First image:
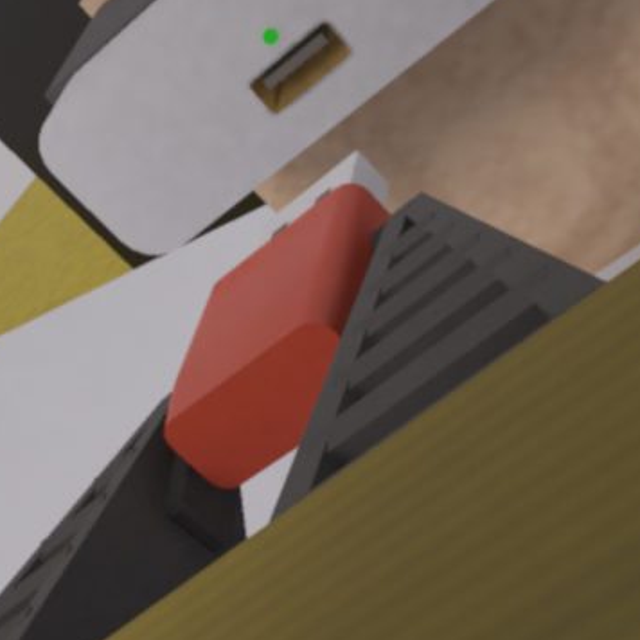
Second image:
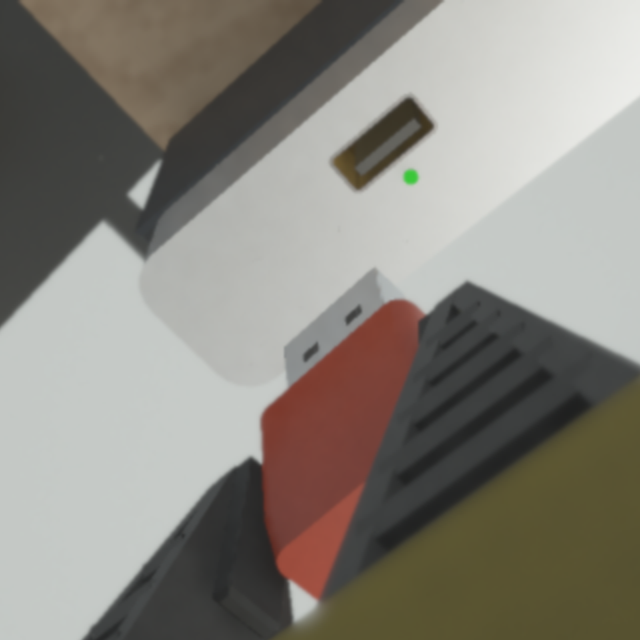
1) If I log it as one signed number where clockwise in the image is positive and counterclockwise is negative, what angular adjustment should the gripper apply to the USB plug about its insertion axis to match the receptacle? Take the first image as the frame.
2°
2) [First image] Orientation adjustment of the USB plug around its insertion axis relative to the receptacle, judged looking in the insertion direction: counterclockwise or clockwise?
clockwise
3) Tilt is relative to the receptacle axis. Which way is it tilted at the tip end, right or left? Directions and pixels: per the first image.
right
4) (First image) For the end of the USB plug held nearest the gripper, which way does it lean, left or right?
left
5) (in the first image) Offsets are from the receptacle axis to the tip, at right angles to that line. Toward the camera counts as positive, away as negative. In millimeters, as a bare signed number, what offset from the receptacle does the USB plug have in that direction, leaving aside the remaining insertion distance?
3
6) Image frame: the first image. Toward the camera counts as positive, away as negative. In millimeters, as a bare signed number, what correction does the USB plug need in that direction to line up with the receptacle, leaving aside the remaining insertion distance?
-3
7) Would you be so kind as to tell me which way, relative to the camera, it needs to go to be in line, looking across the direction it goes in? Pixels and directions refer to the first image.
Away from the camera
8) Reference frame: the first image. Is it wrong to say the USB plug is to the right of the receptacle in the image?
No
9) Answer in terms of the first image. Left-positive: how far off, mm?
-4 mm
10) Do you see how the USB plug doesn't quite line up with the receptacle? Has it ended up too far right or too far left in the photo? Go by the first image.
It's ended up too far right.
